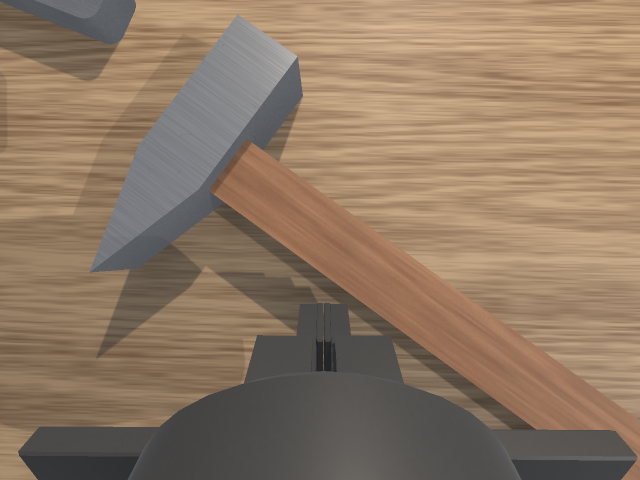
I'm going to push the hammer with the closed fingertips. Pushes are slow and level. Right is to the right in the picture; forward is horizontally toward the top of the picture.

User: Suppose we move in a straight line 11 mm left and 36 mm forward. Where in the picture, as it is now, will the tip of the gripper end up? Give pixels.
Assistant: [294, 222]

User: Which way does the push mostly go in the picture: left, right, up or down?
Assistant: up

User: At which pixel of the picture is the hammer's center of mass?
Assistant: [234, 160]

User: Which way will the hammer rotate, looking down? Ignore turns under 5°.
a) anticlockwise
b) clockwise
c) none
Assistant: a
